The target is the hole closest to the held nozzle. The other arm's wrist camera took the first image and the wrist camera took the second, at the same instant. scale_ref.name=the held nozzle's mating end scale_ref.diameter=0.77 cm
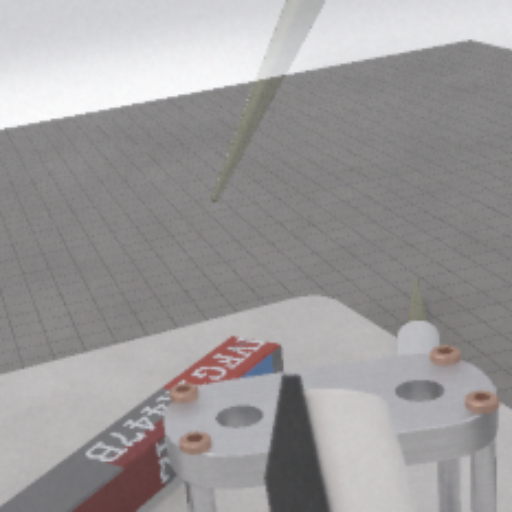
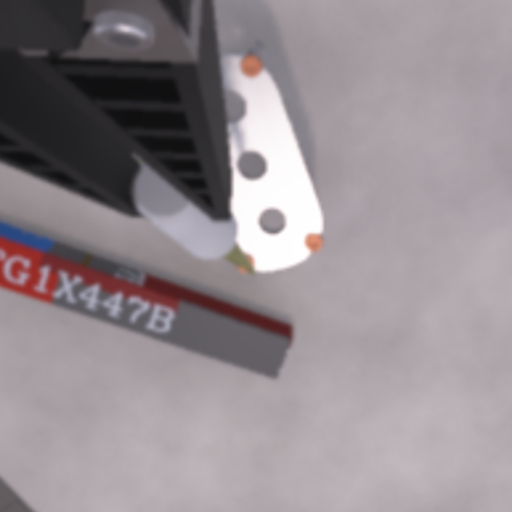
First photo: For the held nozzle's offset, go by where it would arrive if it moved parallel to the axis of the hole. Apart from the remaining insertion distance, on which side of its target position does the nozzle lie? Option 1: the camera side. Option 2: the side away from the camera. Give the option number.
2
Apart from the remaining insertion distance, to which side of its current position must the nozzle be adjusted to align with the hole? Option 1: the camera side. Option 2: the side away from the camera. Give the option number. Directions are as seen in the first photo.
1
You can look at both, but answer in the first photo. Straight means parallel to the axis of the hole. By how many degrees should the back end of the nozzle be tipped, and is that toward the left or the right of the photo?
30.2°, toward the left.
